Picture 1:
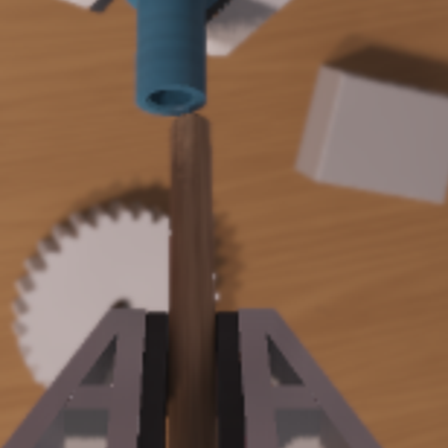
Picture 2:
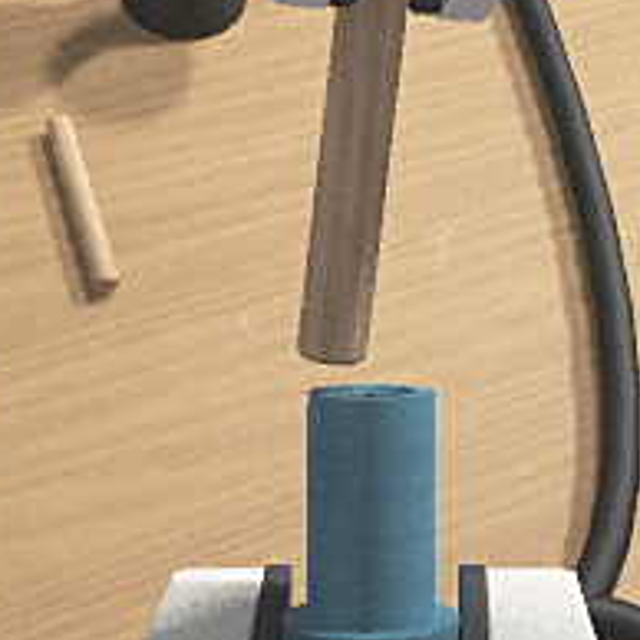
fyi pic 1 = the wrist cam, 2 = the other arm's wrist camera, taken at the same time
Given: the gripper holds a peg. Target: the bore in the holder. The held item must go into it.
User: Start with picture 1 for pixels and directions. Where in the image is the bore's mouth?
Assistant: x=170, y=100

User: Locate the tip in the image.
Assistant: x=191, y=122

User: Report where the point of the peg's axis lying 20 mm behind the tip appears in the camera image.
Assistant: x=191, y=298

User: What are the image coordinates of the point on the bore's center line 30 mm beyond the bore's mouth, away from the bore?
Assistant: x=169, y=398

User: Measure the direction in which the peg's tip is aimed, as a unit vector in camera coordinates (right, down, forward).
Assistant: [0.00, -0.73, 0.69]

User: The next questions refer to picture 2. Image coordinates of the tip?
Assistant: x=330, y=357

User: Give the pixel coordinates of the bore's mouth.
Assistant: x=371, y=391

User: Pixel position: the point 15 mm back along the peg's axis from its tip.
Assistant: x=358, y=117

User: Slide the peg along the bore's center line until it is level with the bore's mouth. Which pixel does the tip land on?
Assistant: x=330, y=391

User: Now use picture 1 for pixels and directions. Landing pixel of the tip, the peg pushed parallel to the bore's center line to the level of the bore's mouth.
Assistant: x=190, y=105

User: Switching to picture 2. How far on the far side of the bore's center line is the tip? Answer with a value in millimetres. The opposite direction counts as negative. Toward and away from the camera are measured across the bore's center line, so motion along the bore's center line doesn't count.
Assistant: -0.2

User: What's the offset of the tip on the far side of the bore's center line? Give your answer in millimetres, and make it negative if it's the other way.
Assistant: -0.2

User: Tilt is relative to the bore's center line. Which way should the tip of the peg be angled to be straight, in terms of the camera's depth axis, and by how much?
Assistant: Toward the camera, 9°

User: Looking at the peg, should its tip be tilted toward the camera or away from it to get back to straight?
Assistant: toward

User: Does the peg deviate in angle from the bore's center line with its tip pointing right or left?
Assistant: left

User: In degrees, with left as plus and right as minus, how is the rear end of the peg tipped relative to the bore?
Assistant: -6°
